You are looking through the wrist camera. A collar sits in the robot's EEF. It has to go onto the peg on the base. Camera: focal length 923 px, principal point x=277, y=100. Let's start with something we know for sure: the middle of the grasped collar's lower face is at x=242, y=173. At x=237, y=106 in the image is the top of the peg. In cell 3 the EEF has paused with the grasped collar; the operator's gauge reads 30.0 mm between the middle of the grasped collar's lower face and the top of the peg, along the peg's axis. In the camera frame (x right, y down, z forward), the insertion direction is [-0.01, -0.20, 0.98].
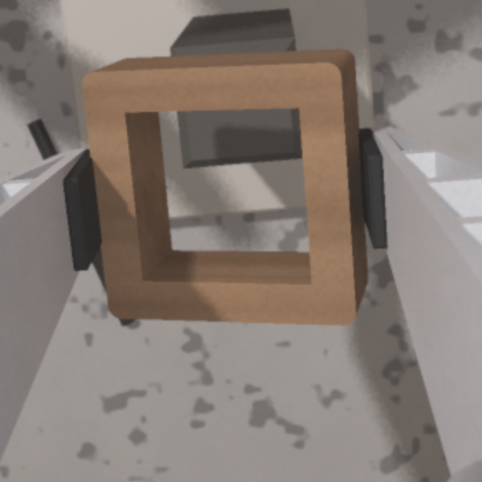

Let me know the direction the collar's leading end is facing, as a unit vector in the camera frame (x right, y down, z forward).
[0.23, -0.20, 0.95]
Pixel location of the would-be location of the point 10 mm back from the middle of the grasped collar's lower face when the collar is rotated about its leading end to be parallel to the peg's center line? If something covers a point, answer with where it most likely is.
x=240, y=191
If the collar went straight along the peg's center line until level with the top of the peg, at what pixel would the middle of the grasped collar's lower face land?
x=246, y=129
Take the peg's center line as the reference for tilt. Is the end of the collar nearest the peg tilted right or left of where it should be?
right
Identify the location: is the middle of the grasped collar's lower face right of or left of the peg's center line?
right
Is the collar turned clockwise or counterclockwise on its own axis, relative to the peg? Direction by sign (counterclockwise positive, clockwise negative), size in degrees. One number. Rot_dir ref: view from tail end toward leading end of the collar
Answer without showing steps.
-1
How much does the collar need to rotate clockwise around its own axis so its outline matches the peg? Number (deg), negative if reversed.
-1
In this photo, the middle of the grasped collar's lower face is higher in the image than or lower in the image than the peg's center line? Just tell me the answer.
lower
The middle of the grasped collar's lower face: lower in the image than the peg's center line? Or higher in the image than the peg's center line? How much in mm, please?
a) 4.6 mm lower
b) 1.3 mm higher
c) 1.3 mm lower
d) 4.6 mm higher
a
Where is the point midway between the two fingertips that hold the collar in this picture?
x=231, y=179
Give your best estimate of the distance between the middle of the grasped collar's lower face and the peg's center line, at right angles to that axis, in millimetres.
4.9 mm
